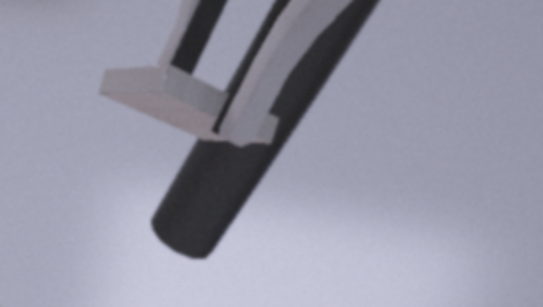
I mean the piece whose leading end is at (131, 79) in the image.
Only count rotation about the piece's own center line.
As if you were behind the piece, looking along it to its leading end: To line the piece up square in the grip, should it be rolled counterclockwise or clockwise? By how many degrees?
Counterclockwise, 16°
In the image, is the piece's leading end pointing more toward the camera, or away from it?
Toward
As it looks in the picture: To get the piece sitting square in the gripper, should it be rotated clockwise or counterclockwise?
Clockwise
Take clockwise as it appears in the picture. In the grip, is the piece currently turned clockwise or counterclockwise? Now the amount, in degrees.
Counterclockwise, 16°
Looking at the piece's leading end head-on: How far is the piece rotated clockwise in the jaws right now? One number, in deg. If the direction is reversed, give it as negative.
-16
